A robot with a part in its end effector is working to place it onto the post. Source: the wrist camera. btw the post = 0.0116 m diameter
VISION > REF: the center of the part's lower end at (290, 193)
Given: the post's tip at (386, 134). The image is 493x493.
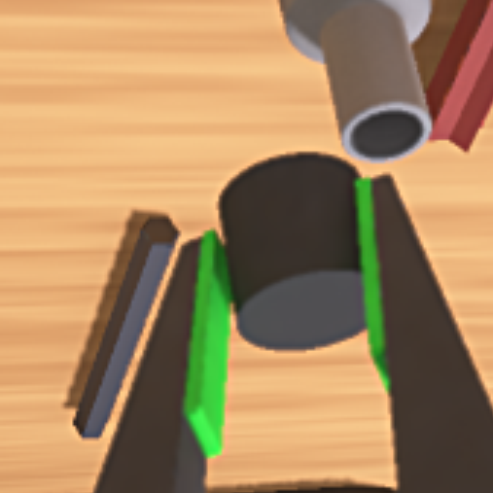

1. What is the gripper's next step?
Tilt the part's tail end 5 degrees towards the camera, pivoting on its leading end. Move the part 13 mm right and 2 mm away from the camera. Then push it straight on.
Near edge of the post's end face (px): (381, 105)
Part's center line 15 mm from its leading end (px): (312, 307)
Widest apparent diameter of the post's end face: 92 px
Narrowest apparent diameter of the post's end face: 58 px
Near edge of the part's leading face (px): (280, 153)
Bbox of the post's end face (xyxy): [341, 103, 432, 164]
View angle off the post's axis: 52 degrees
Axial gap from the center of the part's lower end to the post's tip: 7 mm
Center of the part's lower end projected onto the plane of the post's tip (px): (281, 145)
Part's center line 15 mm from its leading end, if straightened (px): (308, 302)
